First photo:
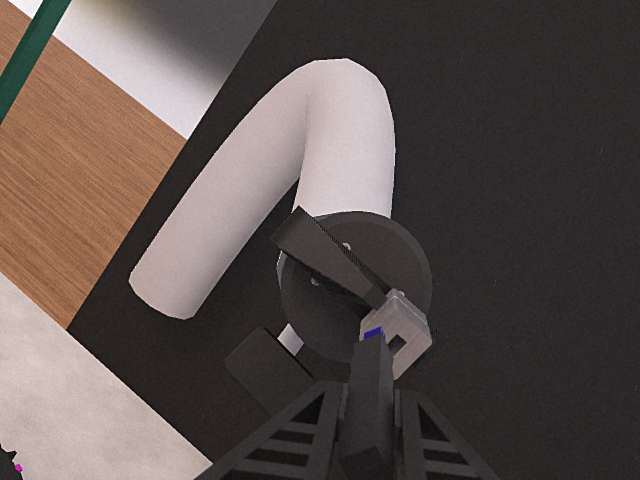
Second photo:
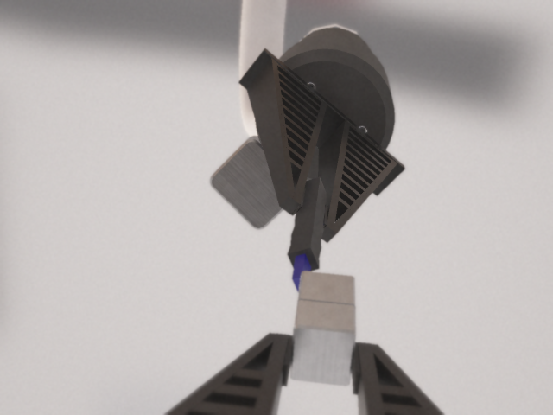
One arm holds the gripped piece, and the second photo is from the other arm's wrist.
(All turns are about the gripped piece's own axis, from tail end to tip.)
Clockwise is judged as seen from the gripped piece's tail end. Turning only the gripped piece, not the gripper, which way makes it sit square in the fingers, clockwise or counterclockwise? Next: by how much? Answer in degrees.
clockwise, 30°

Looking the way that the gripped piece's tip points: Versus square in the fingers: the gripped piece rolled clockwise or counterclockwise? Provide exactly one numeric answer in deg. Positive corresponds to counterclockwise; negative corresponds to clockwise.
+30
